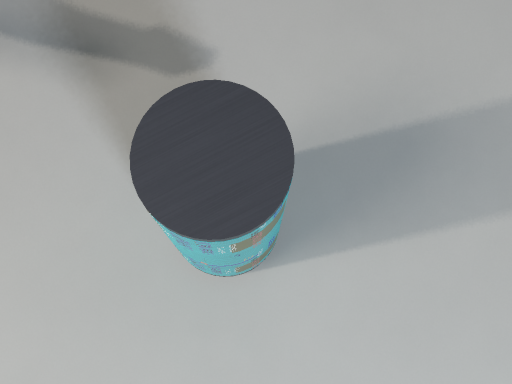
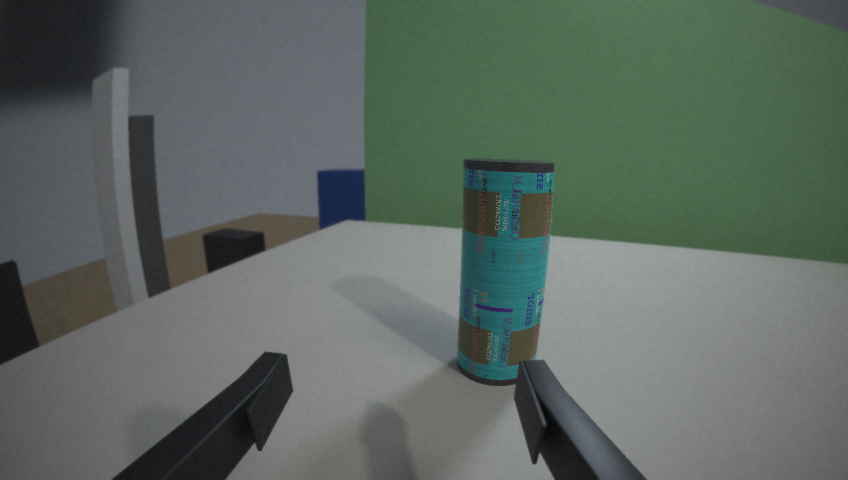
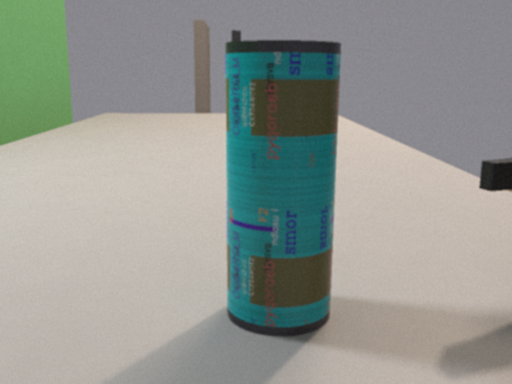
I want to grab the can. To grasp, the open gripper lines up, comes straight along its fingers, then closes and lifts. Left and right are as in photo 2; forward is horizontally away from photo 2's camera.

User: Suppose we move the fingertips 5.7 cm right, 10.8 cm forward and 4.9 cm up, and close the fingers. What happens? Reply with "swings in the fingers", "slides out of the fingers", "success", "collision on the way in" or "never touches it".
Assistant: success

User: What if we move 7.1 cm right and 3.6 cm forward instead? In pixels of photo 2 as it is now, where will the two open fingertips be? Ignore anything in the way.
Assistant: [482, 329] and [642, 322]

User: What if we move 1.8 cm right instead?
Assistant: [341, 376] and [566, 376]

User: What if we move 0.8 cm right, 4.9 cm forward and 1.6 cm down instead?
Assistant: [343, 345] and [507, 348]

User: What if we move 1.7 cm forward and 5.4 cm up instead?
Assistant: [289, 209] and [518, 211]
